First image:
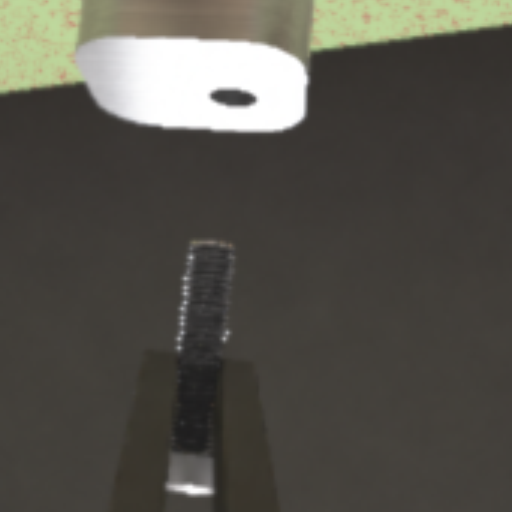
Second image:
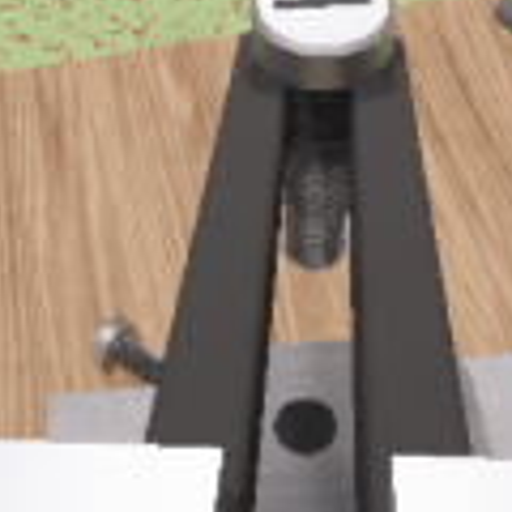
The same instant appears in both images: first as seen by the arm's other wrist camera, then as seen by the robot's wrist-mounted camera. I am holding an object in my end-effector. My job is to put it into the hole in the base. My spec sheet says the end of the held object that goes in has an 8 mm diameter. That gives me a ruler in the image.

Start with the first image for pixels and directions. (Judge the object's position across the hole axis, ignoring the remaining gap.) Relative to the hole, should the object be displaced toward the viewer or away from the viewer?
Toward the viewer
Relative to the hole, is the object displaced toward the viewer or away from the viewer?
Away from the viewer
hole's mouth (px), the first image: (233, 98)
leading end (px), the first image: (212, 246)
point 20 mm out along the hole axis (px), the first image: (219, 221)
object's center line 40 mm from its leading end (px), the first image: (185, 487)
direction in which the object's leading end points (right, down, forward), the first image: [0.11, -0.99, 0.13]
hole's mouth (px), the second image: (305, 426)
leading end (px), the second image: (314, 247)
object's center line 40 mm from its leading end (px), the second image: (322, 3)
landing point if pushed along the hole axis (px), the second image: (310, 345)
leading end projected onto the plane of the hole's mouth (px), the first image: (225, 126)
